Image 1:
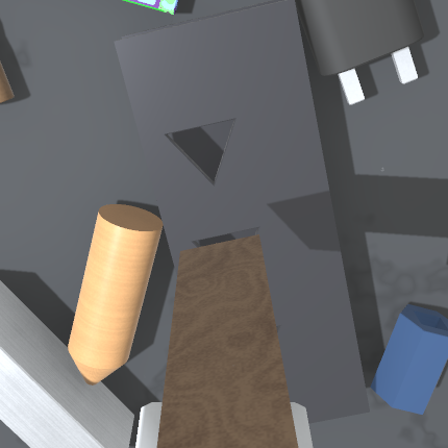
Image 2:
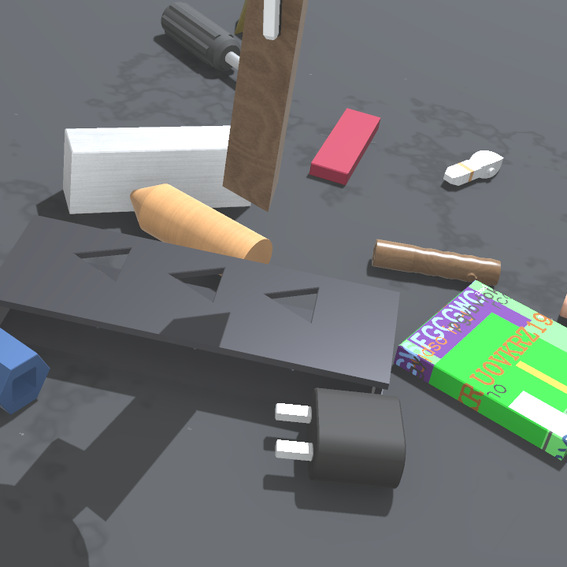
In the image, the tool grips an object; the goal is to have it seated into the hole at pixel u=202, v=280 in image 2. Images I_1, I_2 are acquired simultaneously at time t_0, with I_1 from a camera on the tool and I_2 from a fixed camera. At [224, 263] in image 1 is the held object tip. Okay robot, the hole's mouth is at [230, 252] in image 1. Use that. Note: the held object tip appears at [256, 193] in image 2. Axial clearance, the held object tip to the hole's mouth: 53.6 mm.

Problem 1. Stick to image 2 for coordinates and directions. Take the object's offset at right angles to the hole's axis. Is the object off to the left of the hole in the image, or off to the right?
It's off to the right.
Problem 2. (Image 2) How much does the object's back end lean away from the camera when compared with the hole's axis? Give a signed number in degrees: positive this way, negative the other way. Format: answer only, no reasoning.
0
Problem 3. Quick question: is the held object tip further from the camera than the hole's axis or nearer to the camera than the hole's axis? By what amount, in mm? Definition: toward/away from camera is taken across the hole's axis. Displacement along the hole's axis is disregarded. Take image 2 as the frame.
nearer, 3.1 mm
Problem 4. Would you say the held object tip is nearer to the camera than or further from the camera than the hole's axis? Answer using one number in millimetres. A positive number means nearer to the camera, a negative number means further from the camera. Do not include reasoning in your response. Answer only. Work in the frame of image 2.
+3.1
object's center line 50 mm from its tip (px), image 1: [228, 343]
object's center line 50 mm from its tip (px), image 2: [272, 90]
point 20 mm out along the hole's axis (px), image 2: [206, 245]
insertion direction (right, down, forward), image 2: [-0.15, 0.79, 0.59]
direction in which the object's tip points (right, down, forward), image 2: [-0.15, 0.79, 0.59]
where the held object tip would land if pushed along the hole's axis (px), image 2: [241, 290]
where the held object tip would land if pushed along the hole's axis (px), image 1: [222, 209]
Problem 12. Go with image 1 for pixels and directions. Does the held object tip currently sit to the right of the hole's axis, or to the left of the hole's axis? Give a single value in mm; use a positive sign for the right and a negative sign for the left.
-2.2
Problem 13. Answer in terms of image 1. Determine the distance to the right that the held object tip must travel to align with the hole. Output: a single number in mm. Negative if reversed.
+2.2
